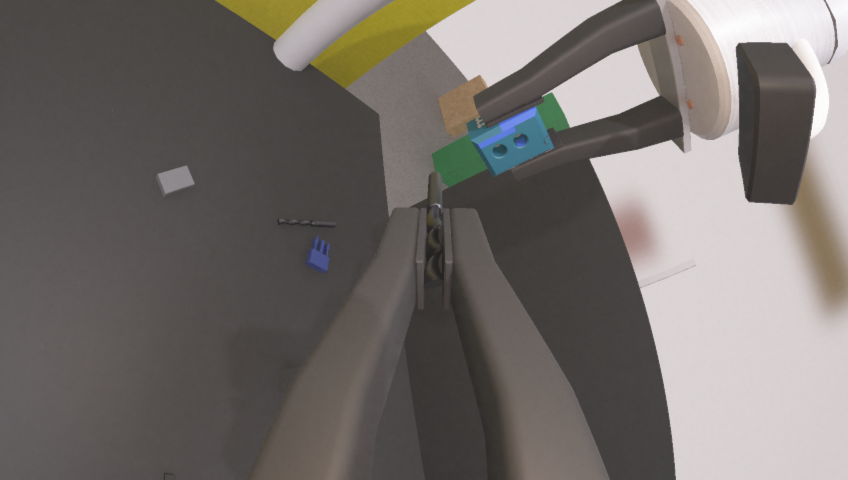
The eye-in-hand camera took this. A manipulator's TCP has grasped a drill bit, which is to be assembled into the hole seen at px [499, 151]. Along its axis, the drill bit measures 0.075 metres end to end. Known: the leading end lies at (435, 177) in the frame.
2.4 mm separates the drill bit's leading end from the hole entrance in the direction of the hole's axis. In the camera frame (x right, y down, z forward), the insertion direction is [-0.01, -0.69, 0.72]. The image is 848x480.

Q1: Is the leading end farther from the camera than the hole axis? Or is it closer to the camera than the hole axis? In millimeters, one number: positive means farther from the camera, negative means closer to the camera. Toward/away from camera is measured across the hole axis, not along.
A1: 5.6

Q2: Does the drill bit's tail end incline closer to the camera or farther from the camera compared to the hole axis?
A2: Closer

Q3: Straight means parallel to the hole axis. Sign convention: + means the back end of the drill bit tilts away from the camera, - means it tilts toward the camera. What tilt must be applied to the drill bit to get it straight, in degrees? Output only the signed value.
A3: +12

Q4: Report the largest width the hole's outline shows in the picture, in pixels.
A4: 14 px

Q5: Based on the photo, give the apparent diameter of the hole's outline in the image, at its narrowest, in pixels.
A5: 12 px

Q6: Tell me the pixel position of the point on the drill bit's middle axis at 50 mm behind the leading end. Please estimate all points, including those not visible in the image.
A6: (434, 234)

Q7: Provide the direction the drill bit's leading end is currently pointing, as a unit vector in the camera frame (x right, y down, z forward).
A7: [0.03, -0.53, 0.85]

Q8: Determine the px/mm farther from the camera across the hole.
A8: 1.9

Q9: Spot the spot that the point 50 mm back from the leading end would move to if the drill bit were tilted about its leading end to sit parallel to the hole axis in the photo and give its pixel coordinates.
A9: (439, 257)

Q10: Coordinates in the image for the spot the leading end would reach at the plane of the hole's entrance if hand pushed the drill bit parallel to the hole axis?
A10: (435, 174)
